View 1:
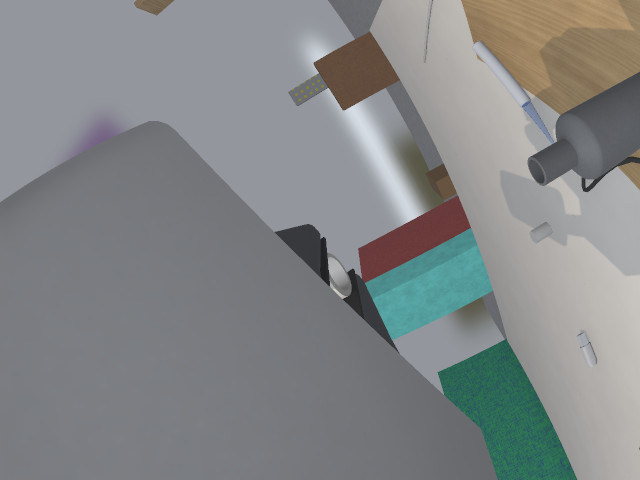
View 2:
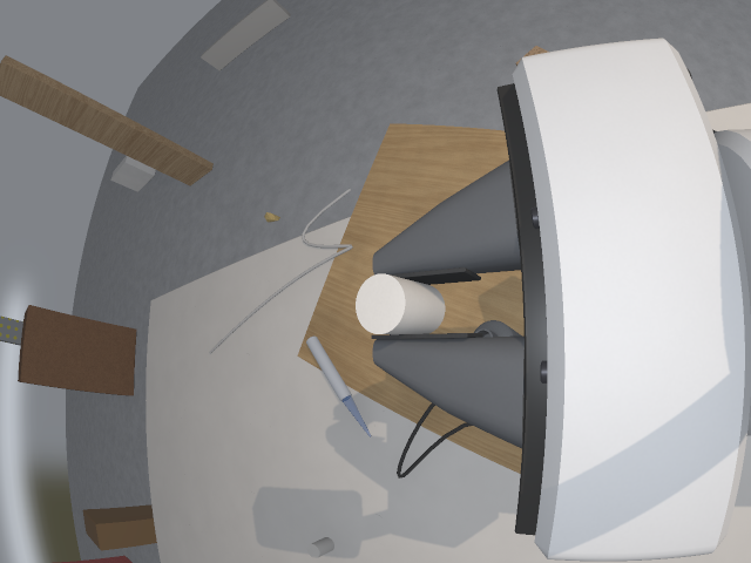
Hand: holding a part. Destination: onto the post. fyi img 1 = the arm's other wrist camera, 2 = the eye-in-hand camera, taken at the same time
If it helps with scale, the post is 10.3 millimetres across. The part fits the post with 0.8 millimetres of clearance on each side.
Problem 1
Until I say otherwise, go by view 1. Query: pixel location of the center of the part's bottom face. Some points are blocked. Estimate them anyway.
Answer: (338, 273)

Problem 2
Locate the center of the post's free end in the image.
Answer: (536, 171)

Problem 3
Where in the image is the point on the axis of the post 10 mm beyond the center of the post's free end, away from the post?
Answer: (513, 185)

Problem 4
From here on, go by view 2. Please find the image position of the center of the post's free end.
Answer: (482, 338)

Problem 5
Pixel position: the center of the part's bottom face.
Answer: (422, 309)

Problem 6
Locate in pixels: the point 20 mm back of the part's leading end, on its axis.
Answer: (385, 304)

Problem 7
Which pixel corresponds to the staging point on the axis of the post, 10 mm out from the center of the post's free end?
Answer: (477, 336)

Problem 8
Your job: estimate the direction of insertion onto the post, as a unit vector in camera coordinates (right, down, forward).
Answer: [0.51, 0.23, 0.82]

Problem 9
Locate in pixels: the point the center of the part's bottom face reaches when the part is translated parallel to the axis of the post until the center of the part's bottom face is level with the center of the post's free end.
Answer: (482, 335)

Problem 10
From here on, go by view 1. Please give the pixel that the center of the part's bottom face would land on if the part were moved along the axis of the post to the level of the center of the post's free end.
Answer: (535, 167)

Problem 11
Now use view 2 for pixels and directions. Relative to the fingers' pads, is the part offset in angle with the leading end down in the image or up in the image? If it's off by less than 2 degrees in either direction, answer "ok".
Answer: ok

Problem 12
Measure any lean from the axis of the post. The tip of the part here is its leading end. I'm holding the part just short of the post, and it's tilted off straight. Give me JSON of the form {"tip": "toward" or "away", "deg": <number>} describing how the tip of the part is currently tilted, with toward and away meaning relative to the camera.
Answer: {"tip": "toward", "deg": 1.9}

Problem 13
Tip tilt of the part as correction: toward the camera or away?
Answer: As correction, the tip should be tilted 1.9° away from the camera.

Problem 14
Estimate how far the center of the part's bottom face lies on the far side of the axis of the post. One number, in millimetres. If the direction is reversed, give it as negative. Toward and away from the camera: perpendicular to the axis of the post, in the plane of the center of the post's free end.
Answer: +1

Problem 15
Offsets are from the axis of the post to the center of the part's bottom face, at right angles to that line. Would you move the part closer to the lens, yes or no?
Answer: Yes

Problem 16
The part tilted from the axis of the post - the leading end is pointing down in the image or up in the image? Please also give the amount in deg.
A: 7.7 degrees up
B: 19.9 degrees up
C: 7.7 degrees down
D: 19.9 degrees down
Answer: A

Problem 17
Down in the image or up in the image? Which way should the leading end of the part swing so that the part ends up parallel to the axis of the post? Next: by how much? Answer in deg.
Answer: Down, 7.7 degrees

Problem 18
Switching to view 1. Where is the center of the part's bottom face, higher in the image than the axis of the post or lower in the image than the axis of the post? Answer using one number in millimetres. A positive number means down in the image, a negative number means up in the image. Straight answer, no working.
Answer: -1

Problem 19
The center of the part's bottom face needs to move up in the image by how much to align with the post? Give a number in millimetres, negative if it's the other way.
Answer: -1
